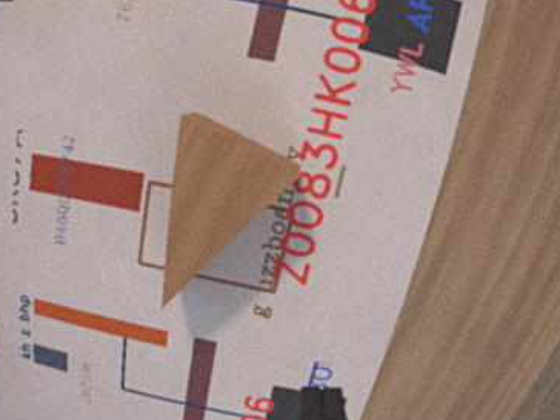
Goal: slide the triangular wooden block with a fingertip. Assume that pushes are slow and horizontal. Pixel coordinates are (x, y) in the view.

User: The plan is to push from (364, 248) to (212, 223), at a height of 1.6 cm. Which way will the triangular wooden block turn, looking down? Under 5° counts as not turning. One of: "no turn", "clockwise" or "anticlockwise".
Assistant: clockwise

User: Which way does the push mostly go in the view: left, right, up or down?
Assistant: left
